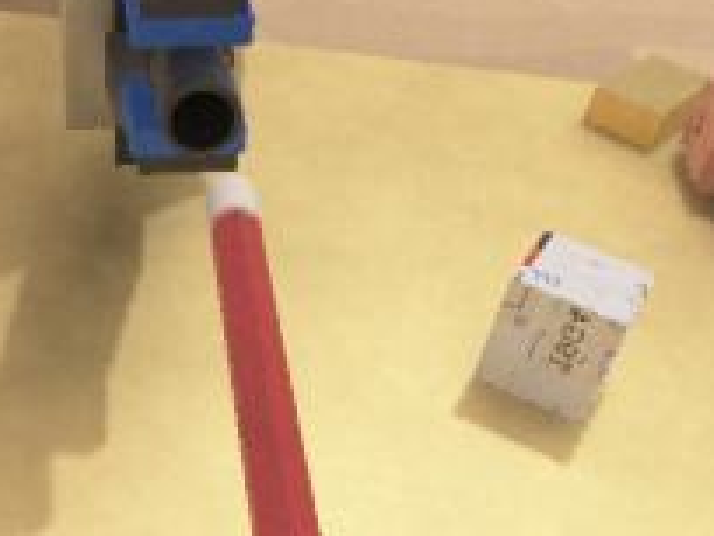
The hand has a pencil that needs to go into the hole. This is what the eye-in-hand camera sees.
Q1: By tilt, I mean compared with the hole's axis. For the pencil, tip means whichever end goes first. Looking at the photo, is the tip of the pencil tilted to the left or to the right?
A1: To the right.
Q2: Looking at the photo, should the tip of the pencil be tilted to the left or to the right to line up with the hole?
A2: To the left.
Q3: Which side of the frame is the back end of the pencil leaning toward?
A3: Left
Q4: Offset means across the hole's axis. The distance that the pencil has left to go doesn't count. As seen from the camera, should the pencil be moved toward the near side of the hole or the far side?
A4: far
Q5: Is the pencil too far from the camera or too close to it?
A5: Too close to the camera, by 1.1 mm.
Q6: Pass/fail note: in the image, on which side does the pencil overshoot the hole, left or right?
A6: Right
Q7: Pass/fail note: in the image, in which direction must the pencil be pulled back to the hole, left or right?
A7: Left
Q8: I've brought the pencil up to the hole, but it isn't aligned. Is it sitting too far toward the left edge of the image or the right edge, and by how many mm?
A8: The right edge, 1.7 mm
